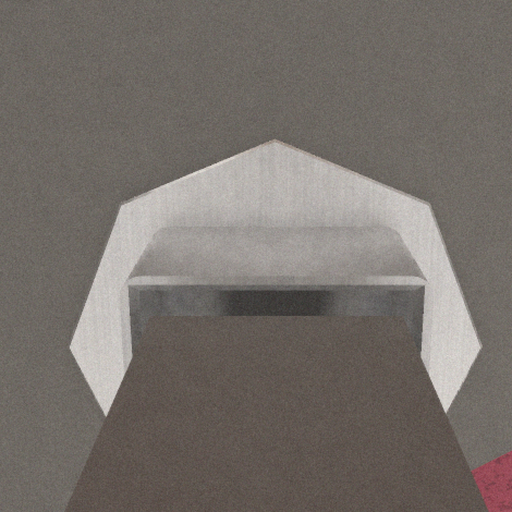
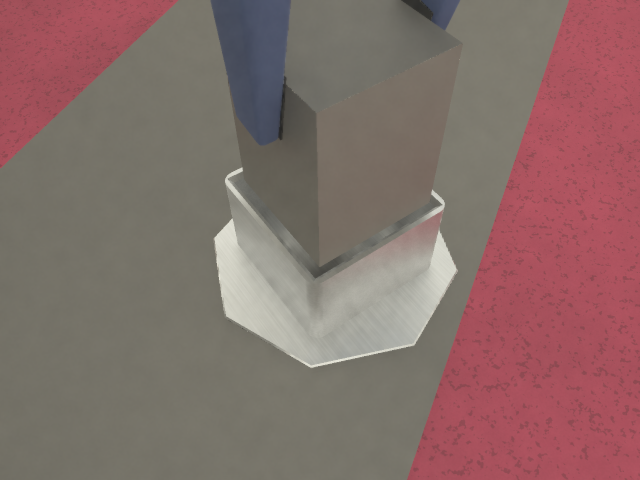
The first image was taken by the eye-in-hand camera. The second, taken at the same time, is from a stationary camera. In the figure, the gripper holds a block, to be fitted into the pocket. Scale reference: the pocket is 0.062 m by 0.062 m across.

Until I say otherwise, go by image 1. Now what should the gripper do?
It's lined up and straight, so guide it straight in.
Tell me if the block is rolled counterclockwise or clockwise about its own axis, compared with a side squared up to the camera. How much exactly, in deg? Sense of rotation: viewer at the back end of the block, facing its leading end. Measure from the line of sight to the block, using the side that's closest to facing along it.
0°
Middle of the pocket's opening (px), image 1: [276, 418]
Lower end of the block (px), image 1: [276, 428]
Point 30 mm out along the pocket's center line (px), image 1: [276, 493]
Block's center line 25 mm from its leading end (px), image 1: [276, 491]
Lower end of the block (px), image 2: [335, 191]
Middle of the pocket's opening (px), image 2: [333, 191]
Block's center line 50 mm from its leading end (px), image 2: [336, 96]
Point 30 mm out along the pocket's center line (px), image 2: [333, 139]
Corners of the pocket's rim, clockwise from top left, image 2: [233, 179], [347, 123], [436, 204], [315, 275]
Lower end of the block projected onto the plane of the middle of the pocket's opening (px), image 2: [335, 193]
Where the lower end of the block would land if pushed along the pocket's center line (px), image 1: [276, 424]
